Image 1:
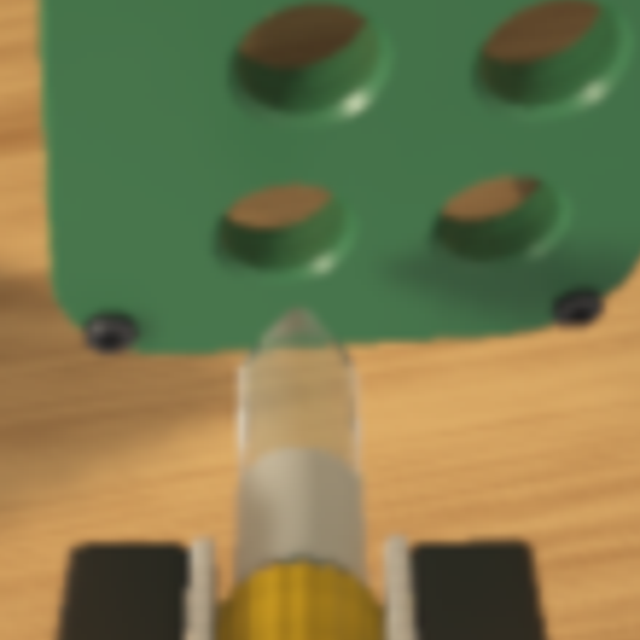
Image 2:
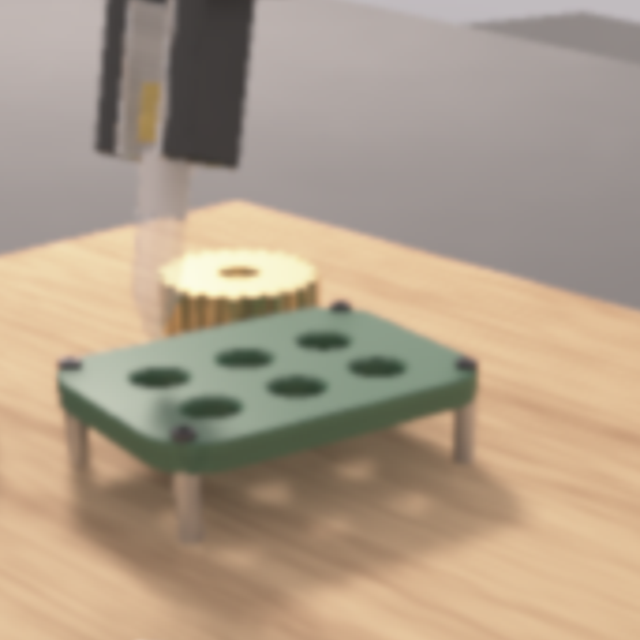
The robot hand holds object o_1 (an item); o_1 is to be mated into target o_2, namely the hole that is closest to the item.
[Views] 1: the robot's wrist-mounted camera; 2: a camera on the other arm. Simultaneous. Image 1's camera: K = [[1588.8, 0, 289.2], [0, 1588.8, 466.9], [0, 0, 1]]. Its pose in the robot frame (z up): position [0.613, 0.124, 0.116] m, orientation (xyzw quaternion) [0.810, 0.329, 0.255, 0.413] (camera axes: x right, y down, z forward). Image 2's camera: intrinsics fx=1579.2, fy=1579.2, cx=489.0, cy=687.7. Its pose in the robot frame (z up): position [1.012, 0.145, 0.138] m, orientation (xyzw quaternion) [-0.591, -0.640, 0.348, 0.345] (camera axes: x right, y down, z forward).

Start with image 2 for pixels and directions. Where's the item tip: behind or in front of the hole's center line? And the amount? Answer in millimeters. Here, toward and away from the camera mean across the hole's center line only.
In front, 0.6 mm

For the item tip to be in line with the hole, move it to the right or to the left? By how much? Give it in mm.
Right, 0.9 mm

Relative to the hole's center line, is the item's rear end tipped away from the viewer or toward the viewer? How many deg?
Away, 16°
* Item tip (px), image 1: [298, 318]
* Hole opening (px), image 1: [285, 236]
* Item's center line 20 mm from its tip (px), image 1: [299, 465]
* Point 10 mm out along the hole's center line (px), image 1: [301, 322]
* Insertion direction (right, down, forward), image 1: [-0.14, -0.84, 0.53]
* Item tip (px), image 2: [151, 337]
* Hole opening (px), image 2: [159, 377]
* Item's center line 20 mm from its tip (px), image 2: [160, 236]
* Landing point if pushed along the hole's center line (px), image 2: [155, 378]
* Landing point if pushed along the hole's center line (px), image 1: [284, 243]
